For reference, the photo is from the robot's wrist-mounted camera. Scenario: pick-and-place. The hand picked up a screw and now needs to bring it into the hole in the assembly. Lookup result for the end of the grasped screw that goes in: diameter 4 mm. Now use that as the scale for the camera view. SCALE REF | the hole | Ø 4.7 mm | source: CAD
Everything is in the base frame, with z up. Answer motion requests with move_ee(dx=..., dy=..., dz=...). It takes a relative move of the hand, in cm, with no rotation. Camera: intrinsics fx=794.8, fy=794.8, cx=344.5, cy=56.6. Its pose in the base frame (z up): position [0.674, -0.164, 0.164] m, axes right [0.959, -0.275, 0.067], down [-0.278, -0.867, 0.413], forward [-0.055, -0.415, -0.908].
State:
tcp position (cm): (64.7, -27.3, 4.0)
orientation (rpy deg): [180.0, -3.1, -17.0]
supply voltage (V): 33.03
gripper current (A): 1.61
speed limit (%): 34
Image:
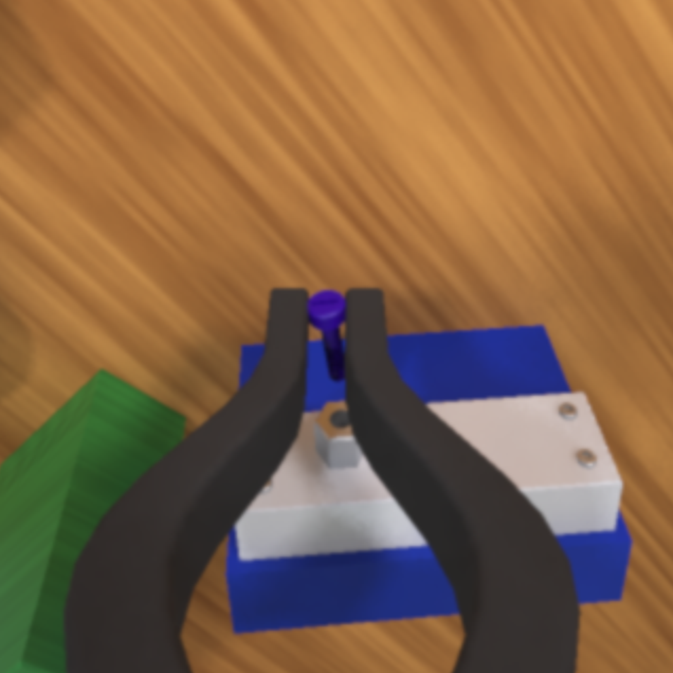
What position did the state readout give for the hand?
(64.7, -27.3, 4.0)
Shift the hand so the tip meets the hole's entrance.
move_ee(dx=-0.3, dy=-1.1, dz=0.1)
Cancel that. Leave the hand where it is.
move_ee(dx=0.0, dy=0.0, dz=0.0)
